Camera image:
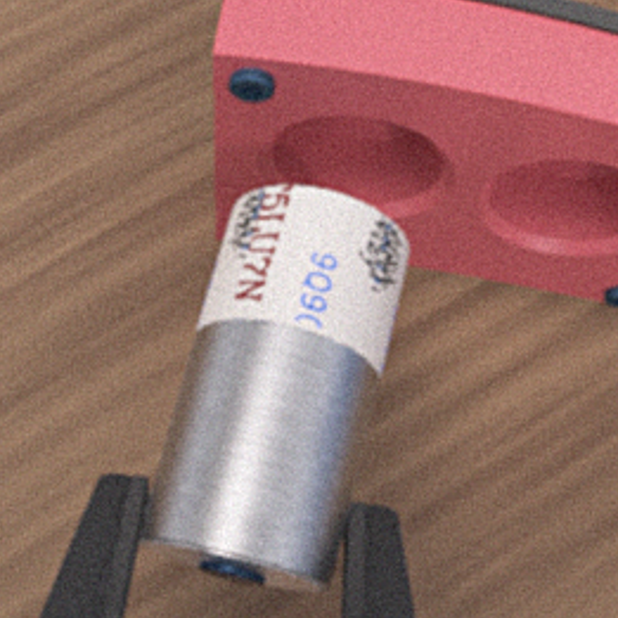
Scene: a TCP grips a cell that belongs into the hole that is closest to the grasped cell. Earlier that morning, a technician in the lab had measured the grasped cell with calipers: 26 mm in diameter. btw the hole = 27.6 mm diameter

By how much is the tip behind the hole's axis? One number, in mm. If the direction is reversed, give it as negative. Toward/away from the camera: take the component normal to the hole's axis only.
-8.8
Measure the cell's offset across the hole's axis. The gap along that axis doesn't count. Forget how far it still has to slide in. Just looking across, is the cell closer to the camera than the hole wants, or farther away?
closer
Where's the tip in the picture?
(320,233)
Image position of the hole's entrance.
(355,171)
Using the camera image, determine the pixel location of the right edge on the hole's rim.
(441,182)
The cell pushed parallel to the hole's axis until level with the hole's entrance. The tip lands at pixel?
(331,139)
